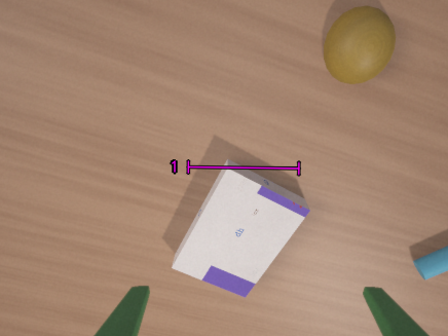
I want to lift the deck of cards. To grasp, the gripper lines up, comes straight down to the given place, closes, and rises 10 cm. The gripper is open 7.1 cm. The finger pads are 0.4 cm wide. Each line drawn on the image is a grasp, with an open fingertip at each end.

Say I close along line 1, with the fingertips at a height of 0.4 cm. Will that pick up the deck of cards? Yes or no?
No
